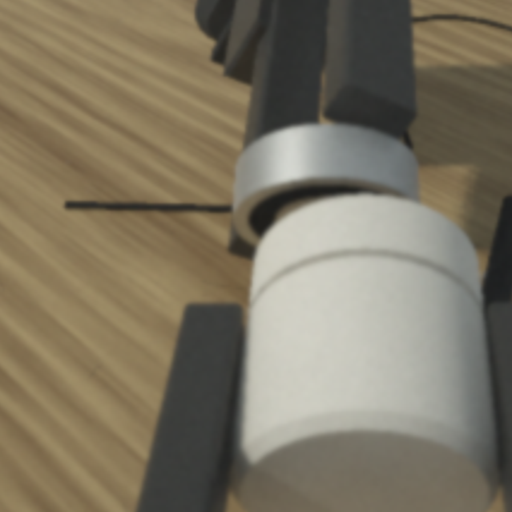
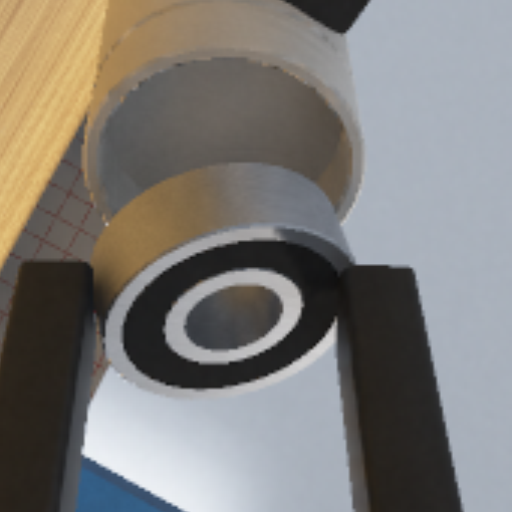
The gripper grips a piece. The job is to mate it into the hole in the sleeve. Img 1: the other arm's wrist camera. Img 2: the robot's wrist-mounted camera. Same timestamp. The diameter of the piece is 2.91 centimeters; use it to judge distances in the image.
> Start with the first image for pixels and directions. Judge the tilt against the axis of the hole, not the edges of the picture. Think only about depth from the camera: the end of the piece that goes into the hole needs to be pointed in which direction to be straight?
Toward the camera
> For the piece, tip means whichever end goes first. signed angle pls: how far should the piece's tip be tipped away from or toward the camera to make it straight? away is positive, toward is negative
-16°
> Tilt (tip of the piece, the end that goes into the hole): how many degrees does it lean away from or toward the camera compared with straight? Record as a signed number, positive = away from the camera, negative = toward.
16°
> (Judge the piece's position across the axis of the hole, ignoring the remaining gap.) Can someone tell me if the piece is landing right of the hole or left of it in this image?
It's landing left of it.
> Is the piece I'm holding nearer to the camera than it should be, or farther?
It's nearer than it should be.
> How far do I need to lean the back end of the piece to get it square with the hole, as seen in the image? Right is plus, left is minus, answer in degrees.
2°
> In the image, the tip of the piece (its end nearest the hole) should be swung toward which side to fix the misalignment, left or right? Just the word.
left
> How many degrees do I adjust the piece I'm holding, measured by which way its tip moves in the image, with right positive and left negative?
-2°
